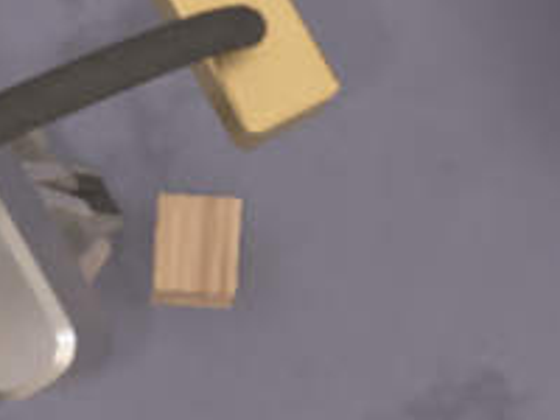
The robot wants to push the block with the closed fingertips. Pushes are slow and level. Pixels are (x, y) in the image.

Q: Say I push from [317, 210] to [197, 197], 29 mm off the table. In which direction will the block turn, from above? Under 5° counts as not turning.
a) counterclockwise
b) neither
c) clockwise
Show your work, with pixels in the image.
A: In the image, it goes mostly left.
The center of mass is at [195, 252]. Projected to the push's height, it's at [196, 245].
The push's line passes above the center of mass.
Pushing left, above the center of mass, turns it counterclockwise.
Answer: a
